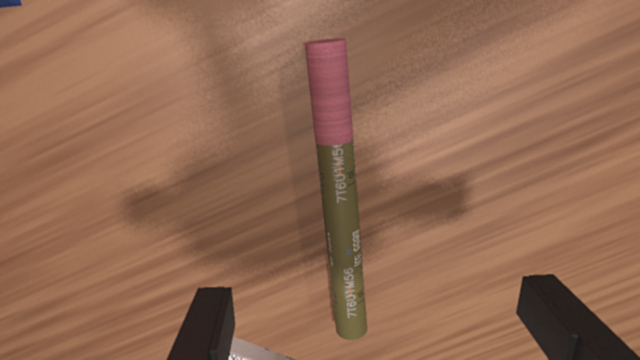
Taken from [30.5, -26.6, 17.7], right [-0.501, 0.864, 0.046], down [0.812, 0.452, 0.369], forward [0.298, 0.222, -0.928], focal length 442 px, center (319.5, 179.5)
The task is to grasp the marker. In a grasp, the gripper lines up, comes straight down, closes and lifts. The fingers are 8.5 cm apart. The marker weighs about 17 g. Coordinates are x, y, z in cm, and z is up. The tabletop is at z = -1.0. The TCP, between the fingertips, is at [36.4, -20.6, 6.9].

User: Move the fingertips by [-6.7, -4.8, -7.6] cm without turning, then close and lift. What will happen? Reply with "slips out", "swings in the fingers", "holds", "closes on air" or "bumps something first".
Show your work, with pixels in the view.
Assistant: Open fingertips: [224, 6] and [443, 2]
Their height above the table: 0.3 cm
Way in: clear.
Between the pads: nothing. They close 0.6 cm to the side of it.
Answer: closes on air
